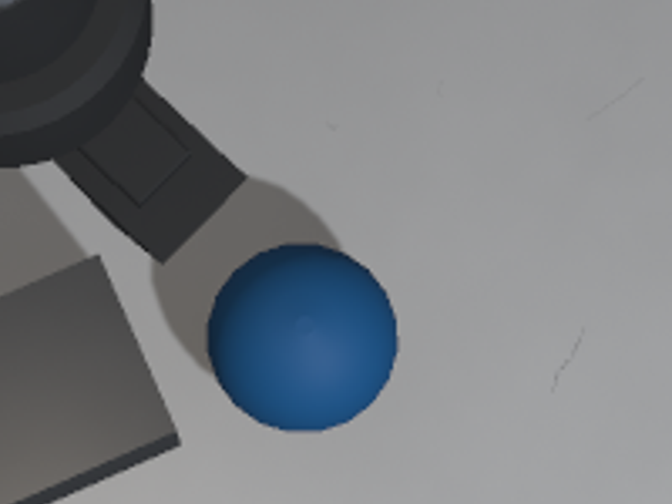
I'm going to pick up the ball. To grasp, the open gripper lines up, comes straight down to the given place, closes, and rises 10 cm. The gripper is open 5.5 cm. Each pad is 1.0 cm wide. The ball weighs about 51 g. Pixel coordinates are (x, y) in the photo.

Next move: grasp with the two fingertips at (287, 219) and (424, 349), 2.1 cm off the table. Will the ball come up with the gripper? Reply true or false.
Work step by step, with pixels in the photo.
Way in: clear.
The fingers overlap it by 2.7 cm from their tips.
They meet a corner or a slope.
That's too steep for friction to hold.
Answer: false
